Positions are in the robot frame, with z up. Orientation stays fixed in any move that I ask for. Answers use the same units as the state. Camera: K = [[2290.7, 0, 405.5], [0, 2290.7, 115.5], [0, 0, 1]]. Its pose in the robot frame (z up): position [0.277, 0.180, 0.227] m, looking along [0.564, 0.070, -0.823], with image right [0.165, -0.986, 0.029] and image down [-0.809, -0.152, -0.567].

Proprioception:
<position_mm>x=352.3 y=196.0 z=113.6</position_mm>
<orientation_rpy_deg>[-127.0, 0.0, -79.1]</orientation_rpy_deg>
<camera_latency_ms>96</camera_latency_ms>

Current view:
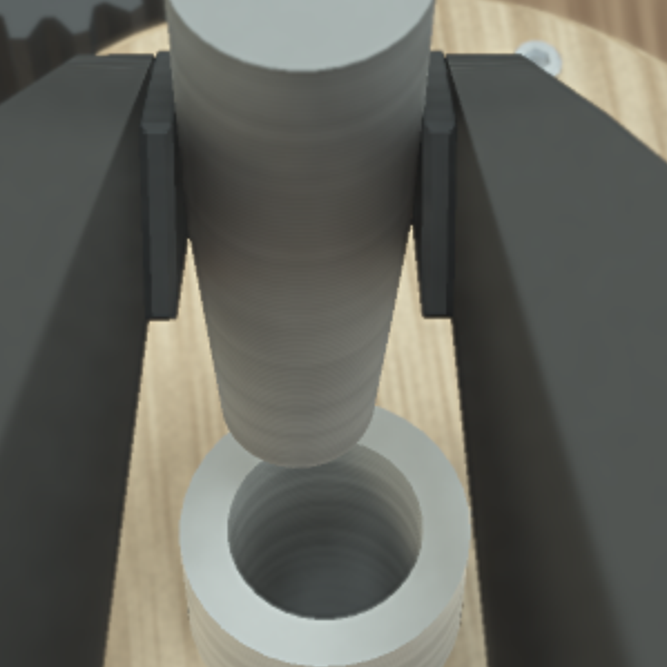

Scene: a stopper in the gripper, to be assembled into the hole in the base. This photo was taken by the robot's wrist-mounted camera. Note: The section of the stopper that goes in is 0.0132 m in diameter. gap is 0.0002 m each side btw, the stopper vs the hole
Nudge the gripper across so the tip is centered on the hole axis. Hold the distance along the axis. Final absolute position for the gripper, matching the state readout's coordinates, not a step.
x=349.0 y=193.5 z=113.6
